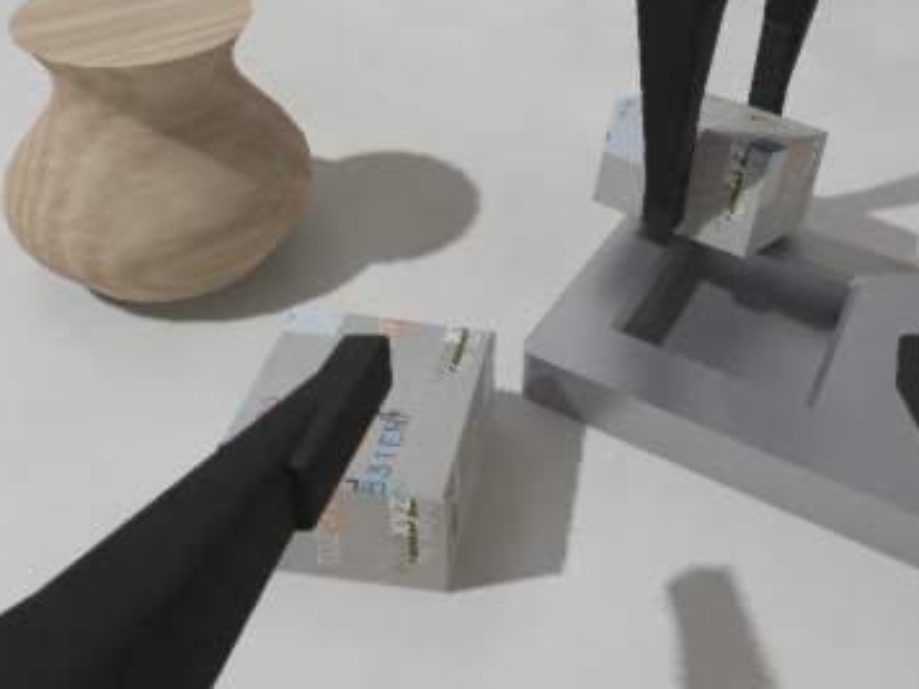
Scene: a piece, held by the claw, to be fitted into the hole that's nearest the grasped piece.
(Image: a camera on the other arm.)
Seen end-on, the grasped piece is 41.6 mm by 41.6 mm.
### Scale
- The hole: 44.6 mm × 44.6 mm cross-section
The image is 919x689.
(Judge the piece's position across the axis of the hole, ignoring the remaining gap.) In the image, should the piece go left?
No

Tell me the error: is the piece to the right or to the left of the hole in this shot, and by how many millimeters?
To the left, 14.3 millimeters

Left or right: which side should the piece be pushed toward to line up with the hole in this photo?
right

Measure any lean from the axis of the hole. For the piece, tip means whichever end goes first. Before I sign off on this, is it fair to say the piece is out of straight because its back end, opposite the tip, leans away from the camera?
Yes

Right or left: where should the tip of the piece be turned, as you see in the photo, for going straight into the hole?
right

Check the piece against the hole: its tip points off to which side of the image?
Left

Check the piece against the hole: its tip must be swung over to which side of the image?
Right

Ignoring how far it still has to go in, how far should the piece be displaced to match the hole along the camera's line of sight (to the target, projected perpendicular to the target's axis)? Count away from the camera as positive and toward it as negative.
-21.3 mm

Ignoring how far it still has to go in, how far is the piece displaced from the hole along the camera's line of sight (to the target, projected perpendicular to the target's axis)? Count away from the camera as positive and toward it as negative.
+21.3 mm
